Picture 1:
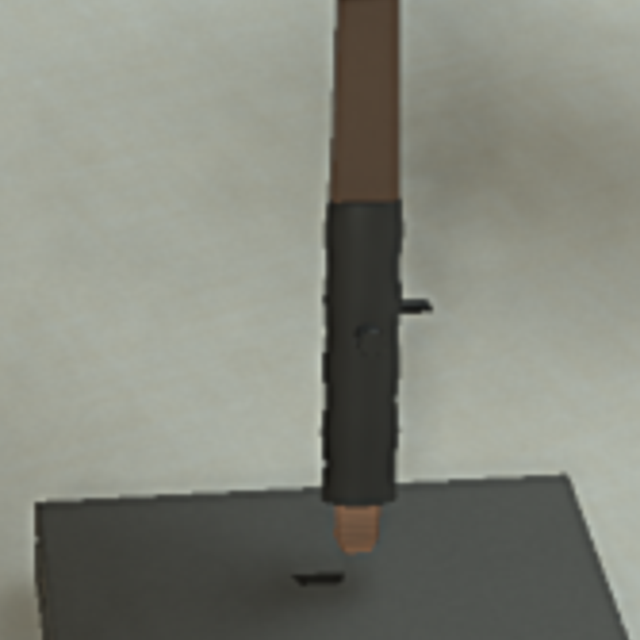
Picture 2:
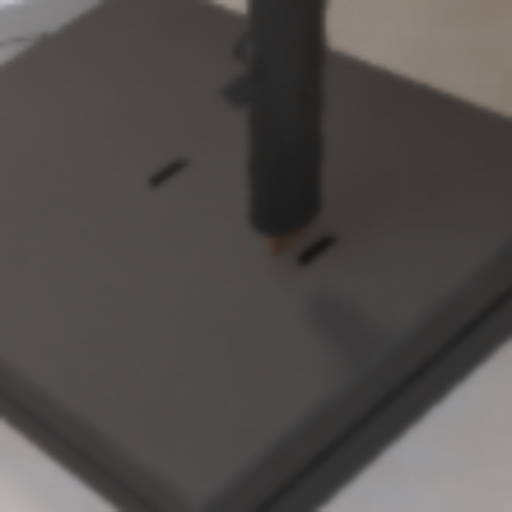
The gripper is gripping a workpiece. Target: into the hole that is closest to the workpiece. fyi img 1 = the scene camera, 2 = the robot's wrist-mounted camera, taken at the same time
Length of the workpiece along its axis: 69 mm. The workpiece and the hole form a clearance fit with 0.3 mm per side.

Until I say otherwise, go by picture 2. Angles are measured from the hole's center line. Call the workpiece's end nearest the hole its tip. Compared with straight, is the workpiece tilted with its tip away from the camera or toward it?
It's tilted with its tip away from the camera.
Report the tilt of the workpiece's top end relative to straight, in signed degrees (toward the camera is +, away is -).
+15°
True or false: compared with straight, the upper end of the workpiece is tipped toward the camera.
True
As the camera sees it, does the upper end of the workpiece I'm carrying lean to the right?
Yes
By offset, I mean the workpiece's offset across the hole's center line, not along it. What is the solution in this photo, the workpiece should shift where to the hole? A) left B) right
B
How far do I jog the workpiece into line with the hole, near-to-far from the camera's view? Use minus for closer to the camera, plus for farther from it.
+2.1 mm
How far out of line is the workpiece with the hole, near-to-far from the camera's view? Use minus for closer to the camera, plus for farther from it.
-2.1 mm
